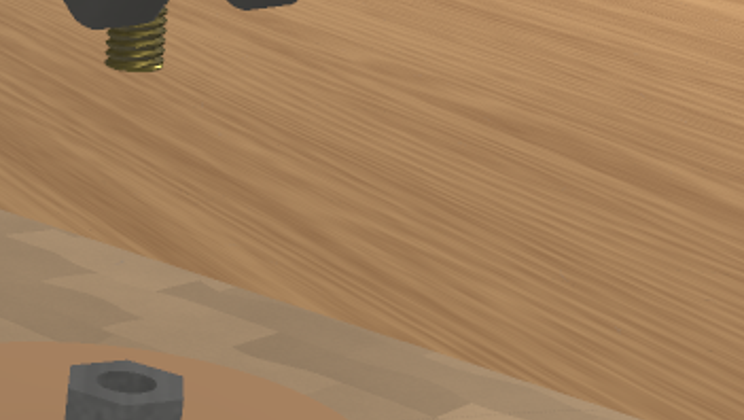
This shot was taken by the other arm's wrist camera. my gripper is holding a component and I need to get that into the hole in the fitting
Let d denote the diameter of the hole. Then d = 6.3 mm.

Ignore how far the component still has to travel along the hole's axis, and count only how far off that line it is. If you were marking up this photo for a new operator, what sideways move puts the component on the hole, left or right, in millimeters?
Right, 3 mm
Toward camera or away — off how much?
5 mm away from the camera.
